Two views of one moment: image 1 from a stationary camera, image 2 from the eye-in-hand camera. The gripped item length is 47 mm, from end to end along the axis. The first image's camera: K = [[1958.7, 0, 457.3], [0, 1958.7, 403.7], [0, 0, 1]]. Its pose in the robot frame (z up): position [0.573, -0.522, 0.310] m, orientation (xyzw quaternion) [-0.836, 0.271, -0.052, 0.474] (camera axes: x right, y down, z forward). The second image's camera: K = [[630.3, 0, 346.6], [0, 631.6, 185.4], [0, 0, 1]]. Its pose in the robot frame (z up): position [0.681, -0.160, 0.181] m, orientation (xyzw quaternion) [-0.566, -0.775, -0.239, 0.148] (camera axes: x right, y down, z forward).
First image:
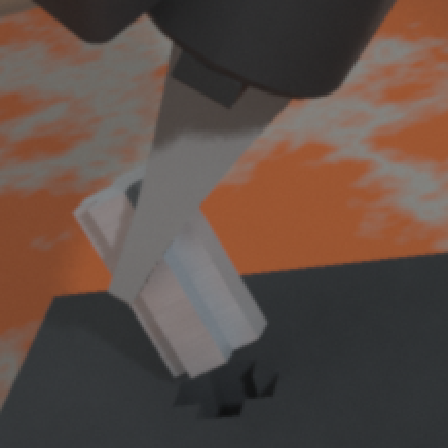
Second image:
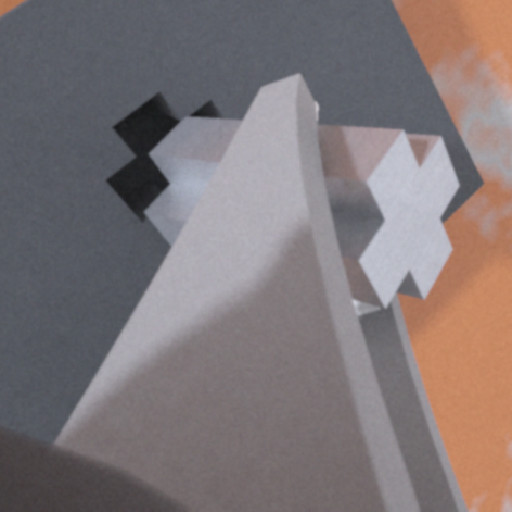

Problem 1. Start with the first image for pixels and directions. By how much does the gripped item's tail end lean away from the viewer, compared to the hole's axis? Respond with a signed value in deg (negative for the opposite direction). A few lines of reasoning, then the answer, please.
If it were straight, the gripped item would be seen about 60° from end-on
It's seen about 76° from end-on
Its tail end leans 76 - 60 = 16° away from the viewer, so its tip points toward the viewer
Answer: 16

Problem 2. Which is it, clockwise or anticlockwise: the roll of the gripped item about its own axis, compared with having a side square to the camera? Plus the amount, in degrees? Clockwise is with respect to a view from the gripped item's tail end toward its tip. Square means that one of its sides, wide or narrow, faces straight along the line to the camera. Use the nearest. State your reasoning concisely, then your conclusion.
Across its tip, its midline runs from (179, 368) to (263, 330)
Square to the camera, that would run from (178, 375) to (263, 324)
So it's rolled about 24° clockwise
Answer: Clockwise, 24°

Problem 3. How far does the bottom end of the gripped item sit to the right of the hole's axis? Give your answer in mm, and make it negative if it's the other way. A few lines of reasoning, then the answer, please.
Tip at (221, 350), hole at (226, 388)
Gap along the axis ≈ 8.9 mm
Pushed straight in, it lands at (229, 379)
Its miss has a component of 4.9 px to the right
Scale that way ≈ 4.05 px/mm
Offset = 4.9 / 4.05 = 1.2 mm
Answer: 1.2

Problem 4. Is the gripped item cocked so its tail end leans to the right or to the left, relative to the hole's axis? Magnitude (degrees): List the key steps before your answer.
Tip at (221, 350)
30 mm back along its center line: (158, 246)
If it were straight, that would be at (191, 244)
The difference has a component of 32.4 px to the left
At about 4.19 px/mm, that's 32.4 / 4.19 = 7.7 mm
Its tail end leans asin(7.7 / 30) = 15° that way, so its tip points to the right
Answer: Left, 15°

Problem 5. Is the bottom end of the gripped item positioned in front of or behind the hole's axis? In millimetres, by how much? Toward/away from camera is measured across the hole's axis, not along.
Behind, 3.8 mm

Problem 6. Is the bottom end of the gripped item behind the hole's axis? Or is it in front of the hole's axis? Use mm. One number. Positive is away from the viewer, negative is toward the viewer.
3.8

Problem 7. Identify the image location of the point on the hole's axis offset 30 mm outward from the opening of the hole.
(197, 285)

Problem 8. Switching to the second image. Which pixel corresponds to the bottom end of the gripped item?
(202, 184)

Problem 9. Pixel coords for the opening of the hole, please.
(177, 160)

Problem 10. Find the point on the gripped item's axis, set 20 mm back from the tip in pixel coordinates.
(277, 196)

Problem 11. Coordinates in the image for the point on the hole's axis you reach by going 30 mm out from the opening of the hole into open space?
(228, 192)

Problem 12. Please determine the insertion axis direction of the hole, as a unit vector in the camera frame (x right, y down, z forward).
[-0.50, -0.20, 0.84]

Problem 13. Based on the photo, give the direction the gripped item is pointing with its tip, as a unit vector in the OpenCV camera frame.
[-0.78, -0.10, 0.62]

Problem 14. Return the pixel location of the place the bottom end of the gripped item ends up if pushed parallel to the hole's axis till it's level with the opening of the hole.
(189, 175)

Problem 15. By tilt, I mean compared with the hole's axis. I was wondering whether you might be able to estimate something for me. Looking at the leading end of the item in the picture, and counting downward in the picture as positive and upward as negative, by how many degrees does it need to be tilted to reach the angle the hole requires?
-2°

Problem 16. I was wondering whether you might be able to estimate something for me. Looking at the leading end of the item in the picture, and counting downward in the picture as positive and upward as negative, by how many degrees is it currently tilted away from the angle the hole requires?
+2°
